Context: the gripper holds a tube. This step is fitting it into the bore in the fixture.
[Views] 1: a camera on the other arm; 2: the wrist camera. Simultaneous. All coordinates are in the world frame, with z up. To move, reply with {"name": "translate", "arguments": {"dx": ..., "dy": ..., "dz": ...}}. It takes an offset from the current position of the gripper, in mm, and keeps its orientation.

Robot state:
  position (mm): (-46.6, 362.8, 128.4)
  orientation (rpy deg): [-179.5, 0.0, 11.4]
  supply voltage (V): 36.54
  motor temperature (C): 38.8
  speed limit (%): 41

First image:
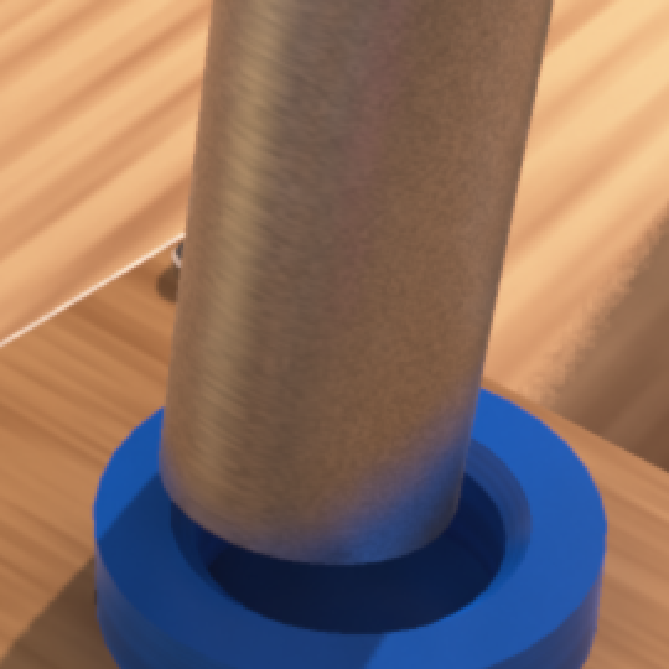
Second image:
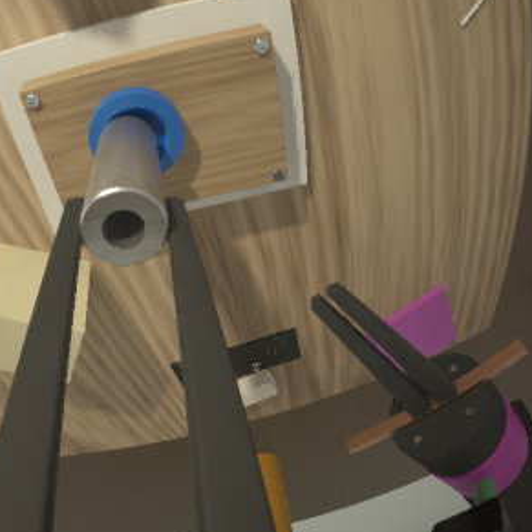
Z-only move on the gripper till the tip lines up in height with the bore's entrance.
{"name": "translate", "arguments": {"dx": 0.0, "dy": 0.0, "dz": -1.9}}
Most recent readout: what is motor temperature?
38.8 C
